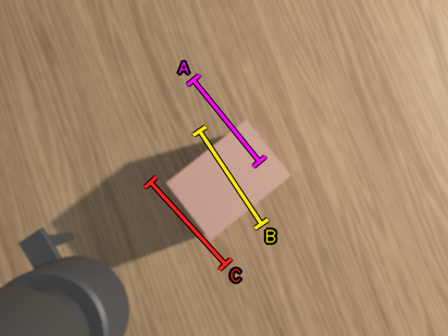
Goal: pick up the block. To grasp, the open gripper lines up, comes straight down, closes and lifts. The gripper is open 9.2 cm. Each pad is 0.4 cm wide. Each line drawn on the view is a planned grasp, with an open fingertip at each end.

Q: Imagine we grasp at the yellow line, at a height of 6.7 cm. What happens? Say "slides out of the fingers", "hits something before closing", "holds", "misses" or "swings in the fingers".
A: holds
